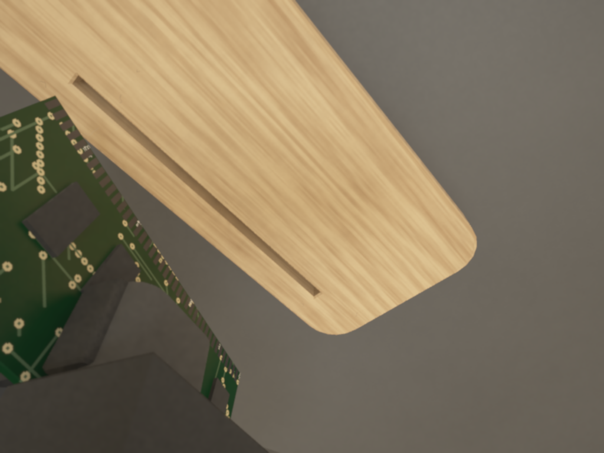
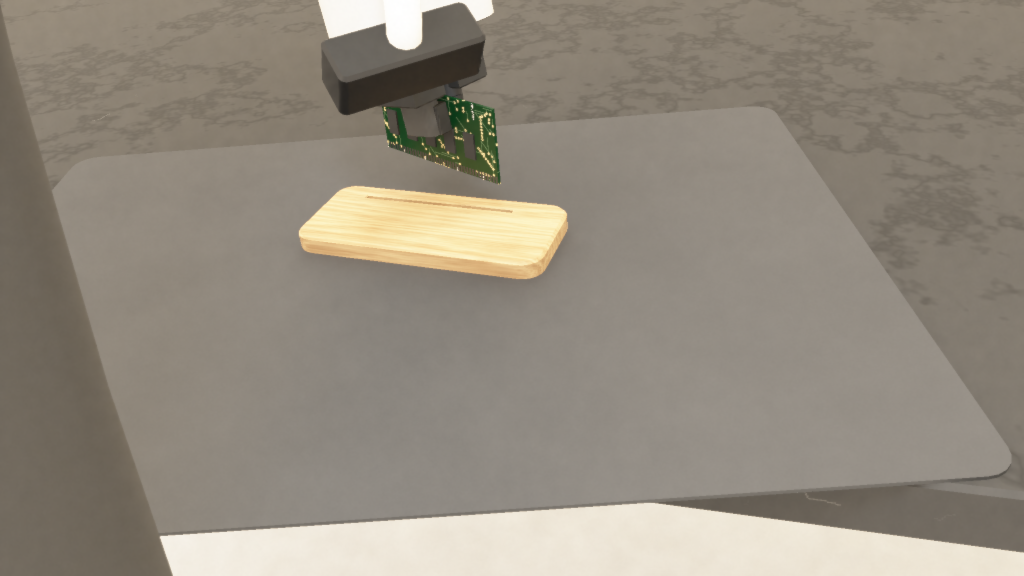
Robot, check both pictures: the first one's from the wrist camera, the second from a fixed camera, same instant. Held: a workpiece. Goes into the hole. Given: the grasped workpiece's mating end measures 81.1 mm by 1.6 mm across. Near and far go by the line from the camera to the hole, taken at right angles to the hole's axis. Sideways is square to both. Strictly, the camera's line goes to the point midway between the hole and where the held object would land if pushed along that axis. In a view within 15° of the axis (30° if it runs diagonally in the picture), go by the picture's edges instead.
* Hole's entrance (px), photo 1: (213,203)
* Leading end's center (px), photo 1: (165,265)
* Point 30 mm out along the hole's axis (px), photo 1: (175,276)
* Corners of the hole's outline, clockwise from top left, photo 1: (80,78), (319,291), (311,296), (73,86)
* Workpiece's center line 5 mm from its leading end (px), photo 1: (157,278)
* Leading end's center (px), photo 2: (441,164)
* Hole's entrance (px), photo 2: (437,203)
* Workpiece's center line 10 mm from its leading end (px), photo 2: (439,146)
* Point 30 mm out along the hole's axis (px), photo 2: (430,150)
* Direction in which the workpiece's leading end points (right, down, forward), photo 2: [0.07, 0.83, 0.55]
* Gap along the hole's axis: 17.2 mm
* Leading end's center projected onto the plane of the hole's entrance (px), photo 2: (445,193)
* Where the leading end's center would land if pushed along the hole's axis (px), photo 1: (187,226)

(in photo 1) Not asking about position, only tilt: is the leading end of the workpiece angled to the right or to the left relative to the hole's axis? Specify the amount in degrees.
0.0°

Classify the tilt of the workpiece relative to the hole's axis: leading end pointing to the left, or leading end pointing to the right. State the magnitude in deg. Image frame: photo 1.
0.0°

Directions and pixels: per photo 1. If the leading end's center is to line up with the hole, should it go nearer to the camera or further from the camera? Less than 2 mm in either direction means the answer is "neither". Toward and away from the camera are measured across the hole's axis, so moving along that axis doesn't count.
Nearer

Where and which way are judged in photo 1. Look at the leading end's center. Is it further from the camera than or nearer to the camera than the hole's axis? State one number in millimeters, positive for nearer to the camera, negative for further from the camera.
-10.4

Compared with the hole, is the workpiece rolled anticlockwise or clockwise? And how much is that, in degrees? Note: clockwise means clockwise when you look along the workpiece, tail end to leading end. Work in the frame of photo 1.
22.4° clockwise

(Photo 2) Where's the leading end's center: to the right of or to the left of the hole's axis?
Right
